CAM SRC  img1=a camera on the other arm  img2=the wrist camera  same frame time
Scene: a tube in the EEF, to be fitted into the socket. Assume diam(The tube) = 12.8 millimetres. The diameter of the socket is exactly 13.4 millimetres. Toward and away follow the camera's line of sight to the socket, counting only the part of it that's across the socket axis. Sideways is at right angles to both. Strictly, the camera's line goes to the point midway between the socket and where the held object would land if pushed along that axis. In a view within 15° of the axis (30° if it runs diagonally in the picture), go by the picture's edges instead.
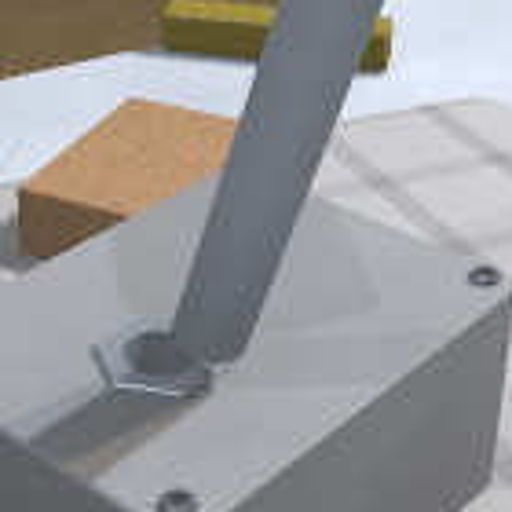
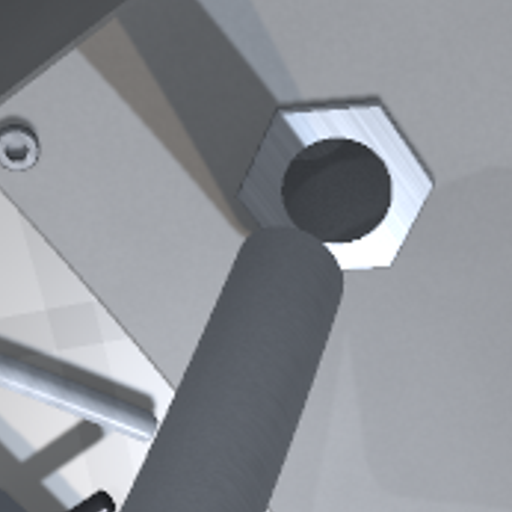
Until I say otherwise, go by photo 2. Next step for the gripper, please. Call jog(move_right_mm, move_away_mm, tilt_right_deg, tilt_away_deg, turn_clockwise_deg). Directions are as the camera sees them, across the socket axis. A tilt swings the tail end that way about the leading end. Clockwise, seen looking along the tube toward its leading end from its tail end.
jog(8.7, -4.2, 21, 0, 0)

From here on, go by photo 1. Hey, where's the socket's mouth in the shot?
(160, 352)

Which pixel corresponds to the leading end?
(210, 332)

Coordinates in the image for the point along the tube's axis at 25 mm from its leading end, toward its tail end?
(246, 234)

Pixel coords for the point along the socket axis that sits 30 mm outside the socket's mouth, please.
(161, 198)

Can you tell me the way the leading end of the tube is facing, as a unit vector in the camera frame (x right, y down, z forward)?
[-0.16, 0.71, 0.69]

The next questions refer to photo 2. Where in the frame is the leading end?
(289, 275)

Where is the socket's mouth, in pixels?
(337, 191)

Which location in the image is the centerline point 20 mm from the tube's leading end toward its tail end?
(248, 379)

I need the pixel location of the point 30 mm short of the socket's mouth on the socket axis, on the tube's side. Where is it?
(388, 322)

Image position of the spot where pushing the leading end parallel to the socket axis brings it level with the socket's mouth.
(280, 244)

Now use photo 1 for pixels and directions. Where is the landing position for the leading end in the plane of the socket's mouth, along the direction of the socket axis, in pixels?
(209, 371)
